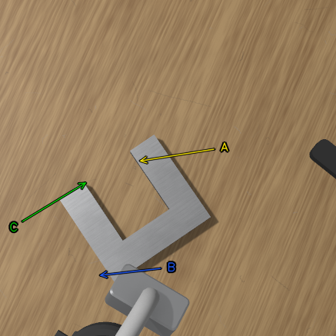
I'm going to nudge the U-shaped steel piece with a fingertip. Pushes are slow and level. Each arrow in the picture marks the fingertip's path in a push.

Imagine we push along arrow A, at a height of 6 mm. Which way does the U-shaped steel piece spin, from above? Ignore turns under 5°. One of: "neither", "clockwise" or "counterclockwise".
counterclockwise
